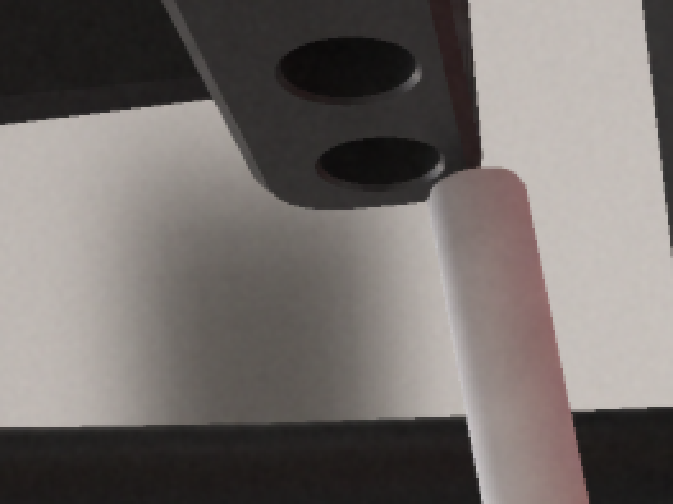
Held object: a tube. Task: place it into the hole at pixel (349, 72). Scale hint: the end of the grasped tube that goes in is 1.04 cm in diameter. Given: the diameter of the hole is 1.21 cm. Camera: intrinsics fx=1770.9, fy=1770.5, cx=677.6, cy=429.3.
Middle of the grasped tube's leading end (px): (475,187)
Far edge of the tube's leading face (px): (475,205)
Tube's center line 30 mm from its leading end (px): (527,459)
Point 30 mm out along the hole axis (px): (369,386)
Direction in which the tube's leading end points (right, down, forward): [-0.20, -0.94, 0.26]
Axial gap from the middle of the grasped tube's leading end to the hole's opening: 1.4 mm
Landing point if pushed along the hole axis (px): (474,174)
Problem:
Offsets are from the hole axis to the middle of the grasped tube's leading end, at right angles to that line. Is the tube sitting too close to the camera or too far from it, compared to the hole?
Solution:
Too far
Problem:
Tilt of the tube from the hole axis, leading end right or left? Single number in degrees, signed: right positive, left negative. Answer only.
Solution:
-5
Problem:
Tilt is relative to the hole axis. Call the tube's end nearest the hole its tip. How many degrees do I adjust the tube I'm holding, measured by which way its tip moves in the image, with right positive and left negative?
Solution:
5°
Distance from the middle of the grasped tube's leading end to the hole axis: 26.5 mm
